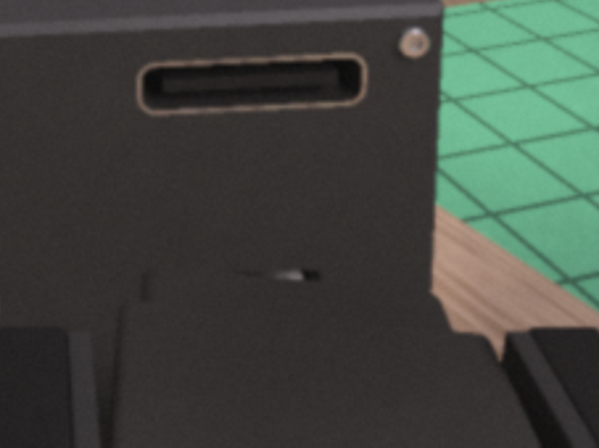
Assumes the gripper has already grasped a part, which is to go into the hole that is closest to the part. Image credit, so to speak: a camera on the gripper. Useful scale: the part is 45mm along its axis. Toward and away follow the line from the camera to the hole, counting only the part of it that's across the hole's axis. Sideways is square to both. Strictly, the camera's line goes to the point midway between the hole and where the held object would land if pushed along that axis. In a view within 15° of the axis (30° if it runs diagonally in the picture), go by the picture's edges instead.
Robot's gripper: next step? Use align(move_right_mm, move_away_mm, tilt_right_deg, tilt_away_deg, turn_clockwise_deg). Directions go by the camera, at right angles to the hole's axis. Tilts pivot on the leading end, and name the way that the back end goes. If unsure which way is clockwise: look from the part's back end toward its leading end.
align(7.3, -2.2, 6, 8, -3)
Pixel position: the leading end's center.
(288, 305)
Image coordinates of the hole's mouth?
(251, 84)
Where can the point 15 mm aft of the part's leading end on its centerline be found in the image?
(303, 390)
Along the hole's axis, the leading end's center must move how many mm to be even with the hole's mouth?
46.3 mm
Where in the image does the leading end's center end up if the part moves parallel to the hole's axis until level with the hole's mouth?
(213, 113)
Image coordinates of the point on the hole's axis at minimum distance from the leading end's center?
(340, 267)
